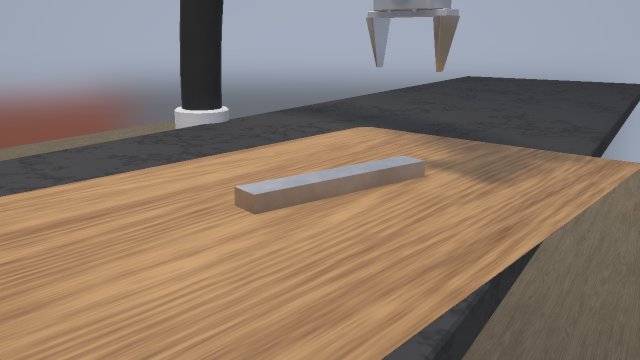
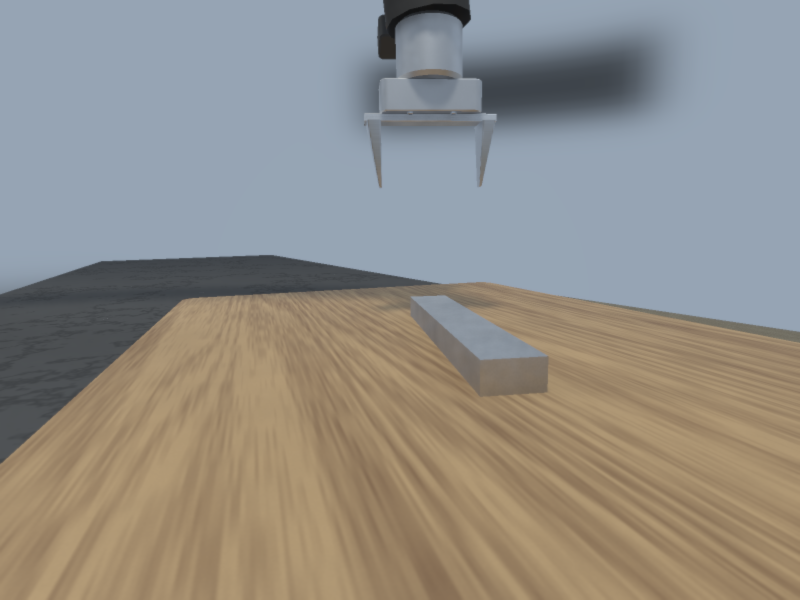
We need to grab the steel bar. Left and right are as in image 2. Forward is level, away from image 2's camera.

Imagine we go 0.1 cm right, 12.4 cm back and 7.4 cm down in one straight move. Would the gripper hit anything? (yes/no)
no
